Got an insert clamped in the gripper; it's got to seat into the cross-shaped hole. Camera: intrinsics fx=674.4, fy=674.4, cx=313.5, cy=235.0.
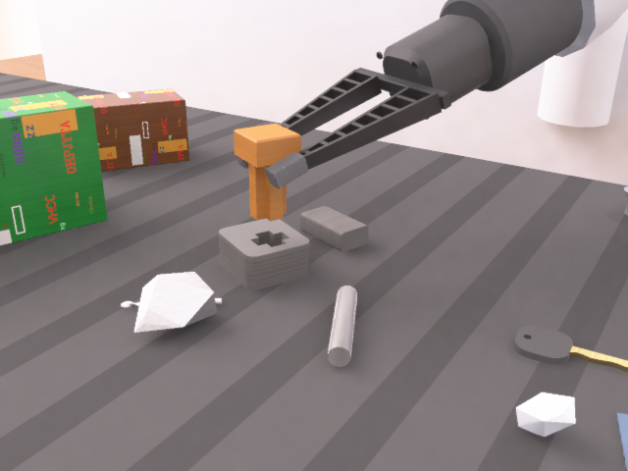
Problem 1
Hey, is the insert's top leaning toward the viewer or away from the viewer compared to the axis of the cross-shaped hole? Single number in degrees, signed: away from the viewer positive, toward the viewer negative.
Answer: 0
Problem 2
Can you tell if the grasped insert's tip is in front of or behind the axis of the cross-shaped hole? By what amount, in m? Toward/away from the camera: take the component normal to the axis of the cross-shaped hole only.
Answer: 0.000 m
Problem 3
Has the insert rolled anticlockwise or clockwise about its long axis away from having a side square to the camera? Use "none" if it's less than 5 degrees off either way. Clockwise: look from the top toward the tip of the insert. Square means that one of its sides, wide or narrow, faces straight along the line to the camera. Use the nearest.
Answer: anticlockwise
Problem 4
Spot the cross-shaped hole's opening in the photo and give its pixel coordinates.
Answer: (270, 238)
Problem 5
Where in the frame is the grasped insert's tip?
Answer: (268, 214)
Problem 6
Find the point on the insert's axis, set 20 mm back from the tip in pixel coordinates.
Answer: (267, 181)
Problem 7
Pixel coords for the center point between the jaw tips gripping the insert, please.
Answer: (255, 169)
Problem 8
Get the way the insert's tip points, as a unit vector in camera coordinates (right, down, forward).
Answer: [-0.01, 0.91, 0.41]
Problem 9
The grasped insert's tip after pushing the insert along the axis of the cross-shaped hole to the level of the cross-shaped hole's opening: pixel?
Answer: (269, 238)
